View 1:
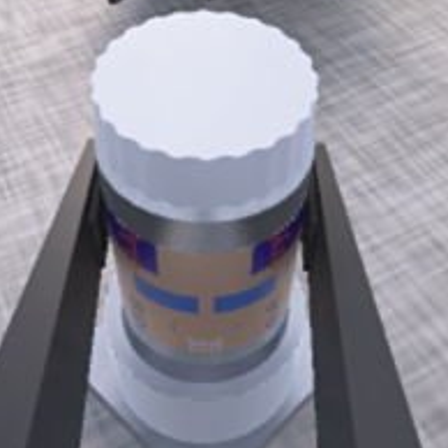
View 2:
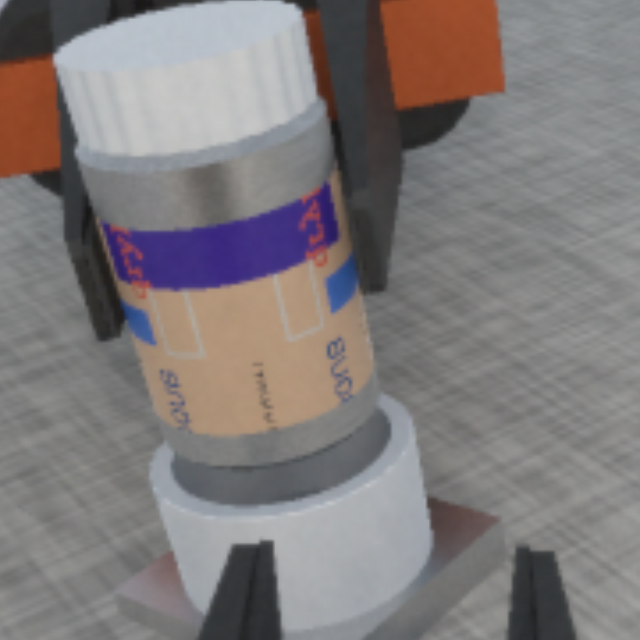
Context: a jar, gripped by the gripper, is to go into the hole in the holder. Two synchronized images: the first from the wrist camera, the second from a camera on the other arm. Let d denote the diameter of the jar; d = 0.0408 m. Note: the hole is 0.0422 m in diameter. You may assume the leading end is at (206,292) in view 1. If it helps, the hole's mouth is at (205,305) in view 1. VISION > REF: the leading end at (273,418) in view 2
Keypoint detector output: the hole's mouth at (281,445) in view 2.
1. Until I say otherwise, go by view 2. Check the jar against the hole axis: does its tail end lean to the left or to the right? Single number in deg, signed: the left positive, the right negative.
0
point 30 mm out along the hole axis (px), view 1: (205,231)
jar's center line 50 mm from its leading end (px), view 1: (205,148)
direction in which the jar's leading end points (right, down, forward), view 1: [-0.04, 0.65, 0.76]
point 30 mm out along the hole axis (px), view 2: (244,295)
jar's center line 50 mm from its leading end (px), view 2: (206,146)
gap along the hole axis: 5.7 mm
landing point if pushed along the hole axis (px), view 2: (280,445)
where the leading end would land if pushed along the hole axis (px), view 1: (206,305)
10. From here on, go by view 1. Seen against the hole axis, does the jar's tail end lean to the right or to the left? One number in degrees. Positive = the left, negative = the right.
0
